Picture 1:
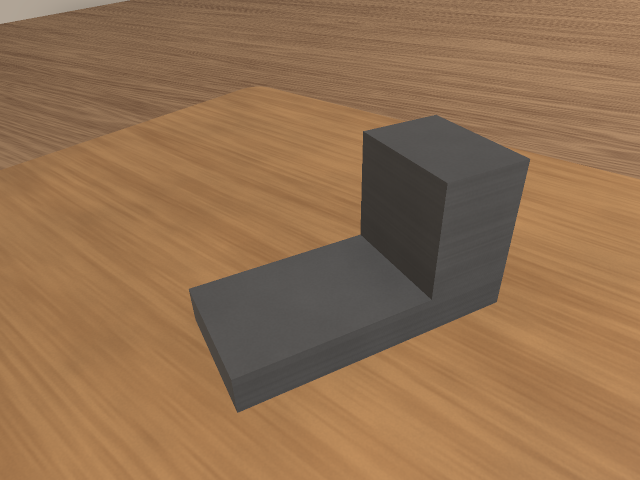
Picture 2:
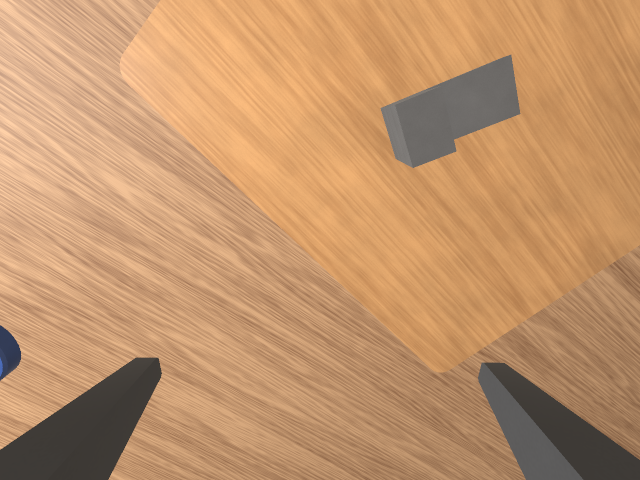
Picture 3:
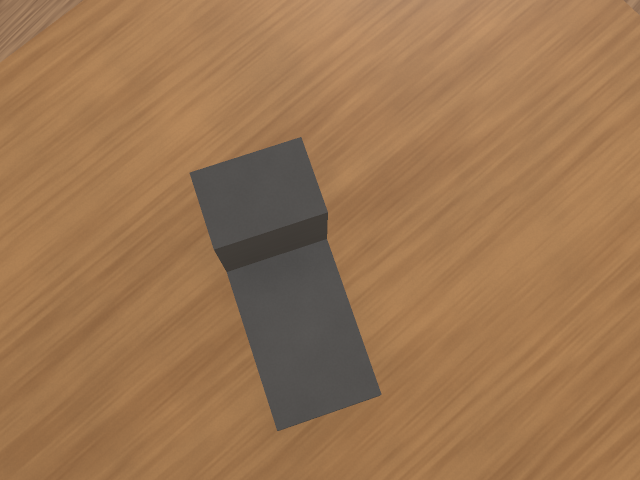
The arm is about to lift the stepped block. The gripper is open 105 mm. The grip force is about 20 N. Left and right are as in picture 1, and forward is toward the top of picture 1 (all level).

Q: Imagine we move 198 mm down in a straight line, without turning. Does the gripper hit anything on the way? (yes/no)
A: no
